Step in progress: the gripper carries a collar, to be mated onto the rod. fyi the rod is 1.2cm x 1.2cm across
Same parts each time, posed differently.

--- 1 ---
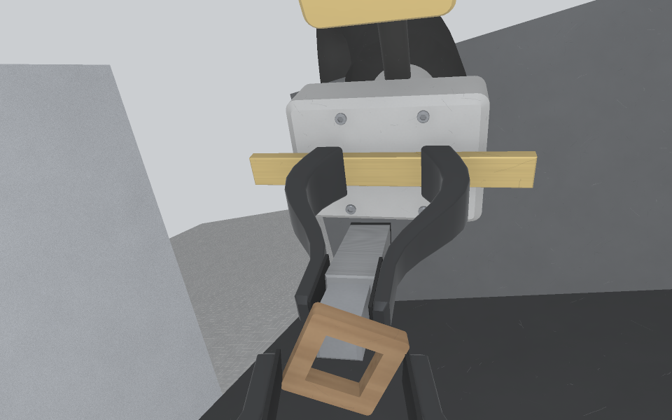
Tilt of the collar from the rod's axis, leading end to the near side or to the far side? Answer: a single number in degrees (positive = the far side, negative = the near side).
-2
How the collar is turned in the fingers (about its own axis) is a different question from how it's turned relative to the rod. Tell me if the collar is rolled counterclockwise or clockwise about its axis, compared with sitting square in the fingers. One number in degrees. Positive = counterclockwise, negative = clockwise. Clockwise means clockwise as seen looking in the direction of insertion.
-22
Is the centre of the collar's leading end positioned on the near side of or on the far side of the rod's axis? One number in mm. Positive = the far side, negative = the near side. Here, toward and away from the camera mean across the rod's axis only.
1
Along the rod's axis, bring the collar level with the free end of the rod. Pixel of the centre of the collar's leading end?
(345, 347)

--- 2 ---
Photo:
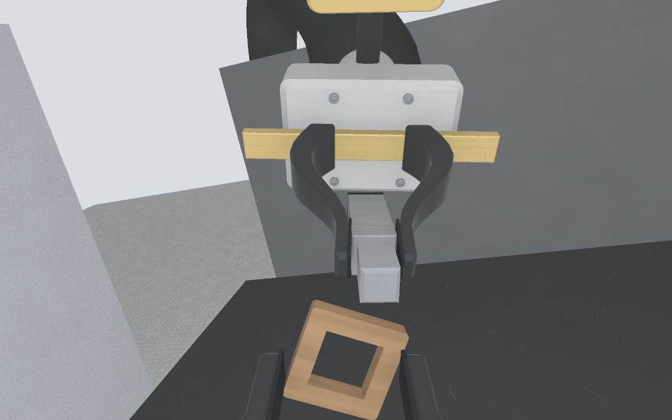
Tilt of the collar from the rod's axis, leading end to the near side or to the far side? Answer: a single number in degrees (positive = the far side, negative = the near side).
8
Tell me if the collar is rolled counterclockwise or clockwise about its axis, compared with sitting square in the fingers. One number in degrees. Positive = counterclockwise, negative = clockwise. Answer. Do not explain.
-19
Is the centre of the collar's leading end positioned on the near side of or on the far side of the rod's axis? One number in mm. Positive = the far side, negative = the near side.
2
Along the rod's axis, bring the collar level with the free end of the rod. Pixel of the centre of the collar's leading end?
(342, 297)

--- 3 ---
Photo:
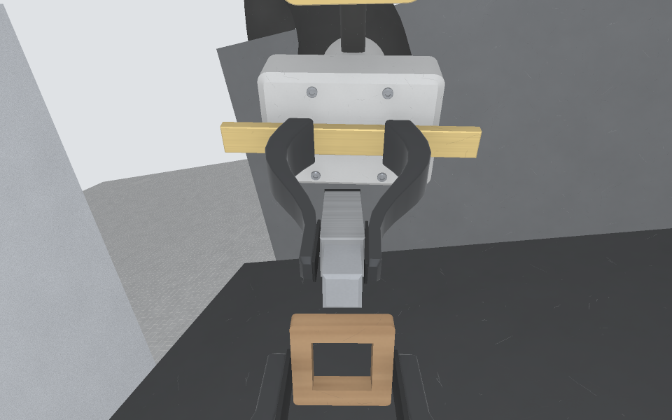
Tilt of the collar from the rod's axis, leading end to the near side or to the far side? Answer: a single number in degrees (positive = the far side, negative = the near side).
0
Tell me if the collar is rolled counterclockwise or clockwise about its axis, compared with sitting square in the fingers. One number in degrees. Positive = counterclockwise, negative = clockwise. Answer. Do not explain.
0
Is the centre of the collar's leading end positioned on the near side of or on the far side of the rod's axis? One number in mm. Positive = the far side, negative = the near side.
0
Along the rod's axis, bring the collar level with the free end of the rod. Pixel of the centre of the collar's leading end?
(342, 293)

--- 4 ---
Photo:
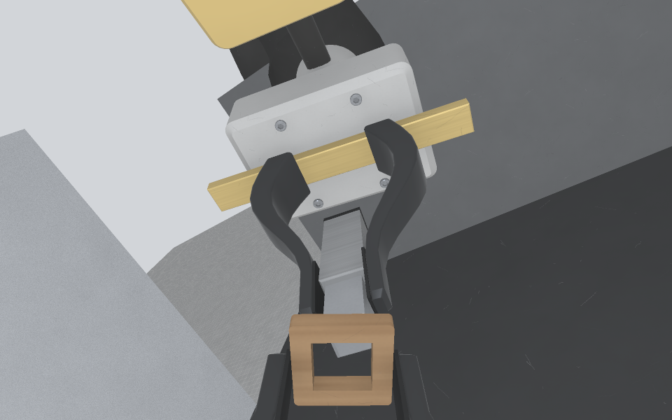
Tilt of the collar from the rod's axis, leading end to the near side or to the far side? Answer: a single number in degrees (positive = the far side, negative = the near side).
0
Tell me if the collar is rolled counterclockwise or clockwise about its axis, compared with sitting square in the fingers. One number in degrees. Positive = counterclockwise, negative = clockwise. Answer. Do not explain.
1
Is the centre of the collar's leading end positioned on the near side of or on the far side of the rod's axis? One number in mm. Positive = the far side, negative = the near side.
-5
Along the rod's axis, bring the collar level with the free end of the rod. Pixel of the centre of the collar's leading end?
(342, 325)

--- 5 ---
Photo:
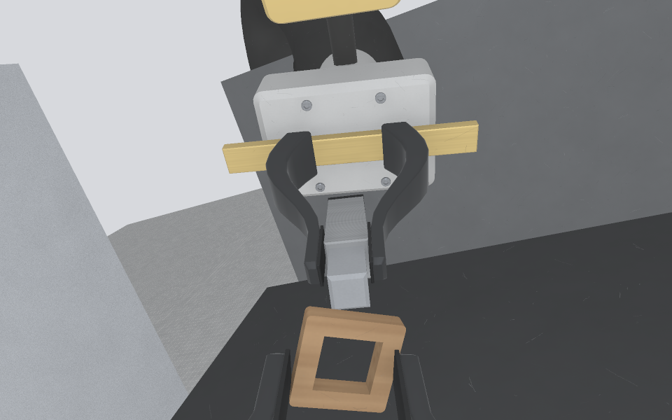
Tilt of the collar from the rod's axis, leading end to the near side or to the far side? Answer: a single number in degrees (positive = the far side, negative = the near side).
5
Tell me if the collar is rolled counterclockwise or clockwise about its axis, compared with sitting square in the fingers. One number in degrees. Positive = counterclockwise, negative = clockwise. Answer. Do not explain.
-12
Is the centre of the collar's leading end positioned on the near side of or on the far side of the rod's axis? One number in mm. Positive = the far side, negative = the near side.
1
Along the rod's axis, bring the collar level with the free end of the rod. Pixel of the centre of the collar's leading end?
(344, 297)

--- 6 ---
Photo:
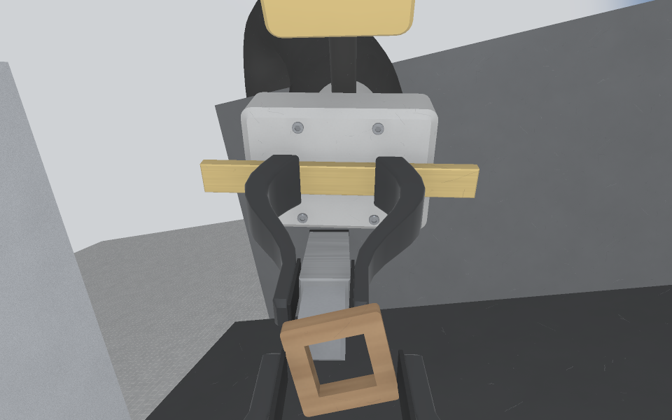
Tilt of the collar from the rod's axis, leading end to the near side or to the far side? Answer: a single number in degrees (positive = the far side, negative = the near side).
0
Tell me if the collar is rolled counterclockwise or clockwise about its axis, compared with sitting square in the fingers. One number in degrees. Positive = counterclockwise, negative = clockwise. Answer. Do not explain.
13
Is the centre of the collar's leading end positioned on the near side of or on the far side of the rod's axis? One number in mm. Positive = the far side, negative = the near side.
1
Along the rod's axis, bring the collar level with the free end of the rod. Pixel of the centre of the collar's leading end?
(341, 346)

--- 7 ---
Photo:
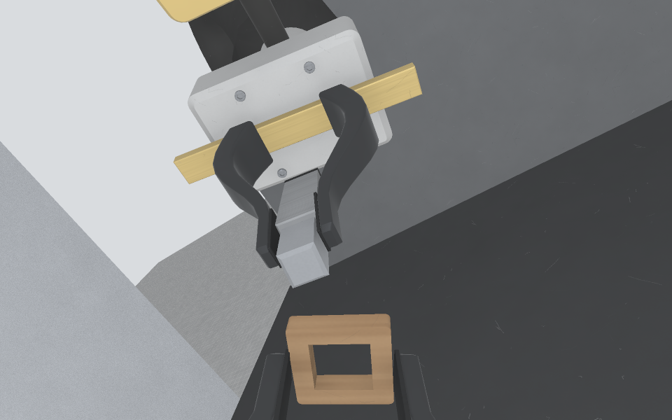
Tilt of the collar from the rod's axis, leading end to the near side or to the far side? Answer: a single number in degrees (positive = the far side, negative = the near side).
-4
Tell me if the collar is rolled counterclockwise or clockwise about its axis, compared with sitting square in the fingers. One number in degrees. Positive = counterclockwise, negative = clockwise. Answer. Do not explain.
5
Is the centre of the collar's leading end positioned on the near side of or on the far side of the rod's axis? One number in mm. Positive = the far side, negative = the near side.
9
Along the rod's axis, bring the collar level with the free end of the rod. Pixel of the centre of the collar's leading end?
(338, 291)
